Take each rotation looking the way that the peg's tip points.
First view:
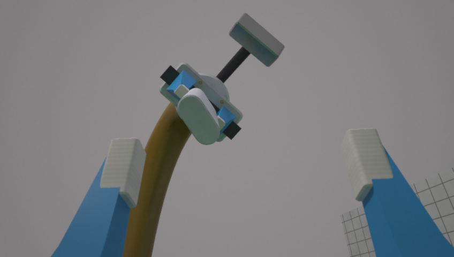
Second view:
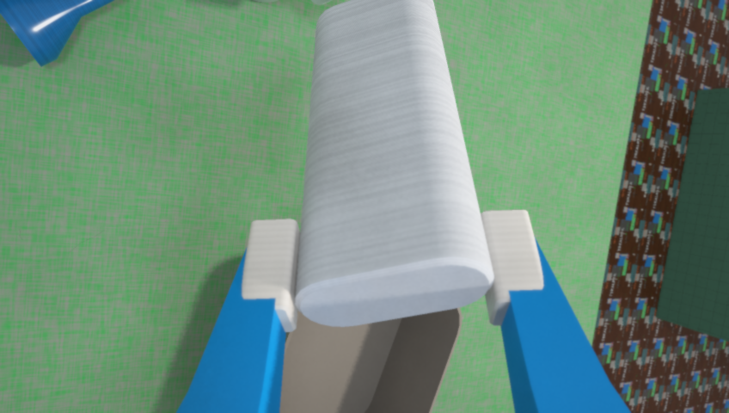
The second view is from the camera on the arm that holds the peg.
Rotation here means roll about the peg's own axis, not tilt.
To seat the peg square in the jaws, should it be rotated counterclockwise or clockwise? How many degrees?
clockwise, 15 deg
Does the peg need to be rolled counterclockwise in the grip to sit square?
no
